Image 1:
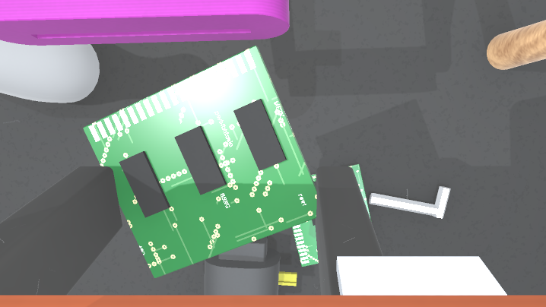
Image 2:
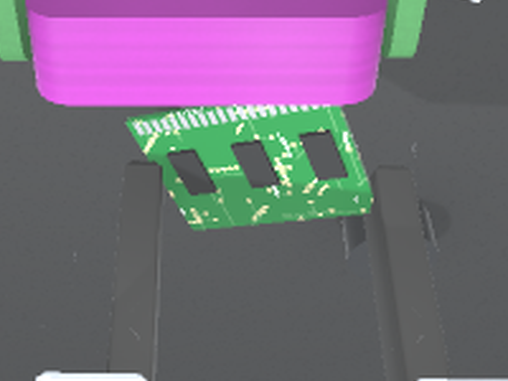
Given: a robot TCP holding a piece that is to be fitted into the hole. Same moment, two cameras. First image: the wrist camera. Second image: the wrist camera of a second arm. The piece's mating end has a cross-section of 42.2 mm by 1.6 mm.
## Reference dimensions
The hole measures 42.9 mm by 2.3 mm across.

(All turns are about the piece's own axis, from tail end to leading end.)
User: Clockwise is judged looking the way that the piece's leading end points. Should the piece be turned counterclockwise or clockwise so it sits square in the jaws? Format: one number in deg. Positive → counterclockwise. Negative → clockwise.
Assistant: -9
